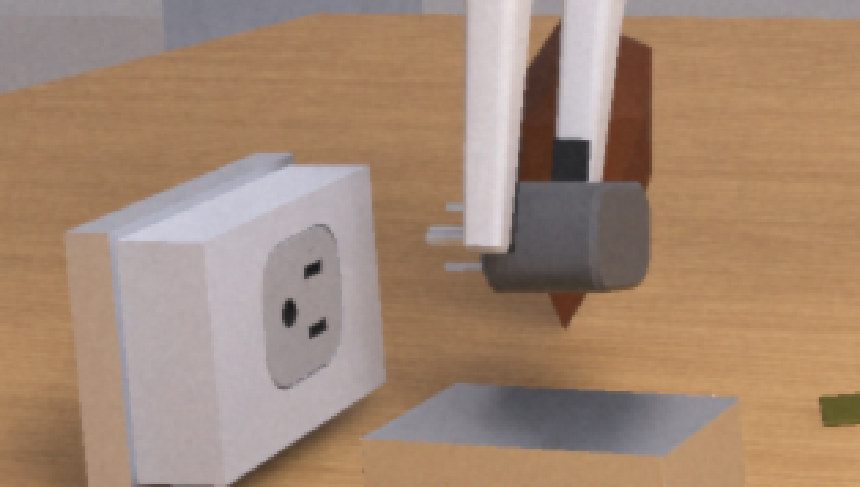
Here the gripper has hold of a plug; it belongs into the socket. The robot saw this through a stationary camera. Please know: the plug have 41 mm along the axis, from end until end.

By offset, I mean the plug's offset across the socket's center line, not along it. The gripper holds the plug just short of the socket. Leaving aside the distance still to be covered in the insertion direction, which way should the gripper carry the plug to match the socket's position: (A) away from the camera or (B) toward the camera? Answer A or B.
B

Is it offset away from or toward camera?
Away

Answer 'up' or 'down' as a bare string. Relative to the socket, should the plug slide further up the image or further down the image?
down

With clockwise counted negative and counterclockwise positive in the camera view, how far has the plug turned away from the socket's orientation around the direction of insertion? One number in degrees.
-13°
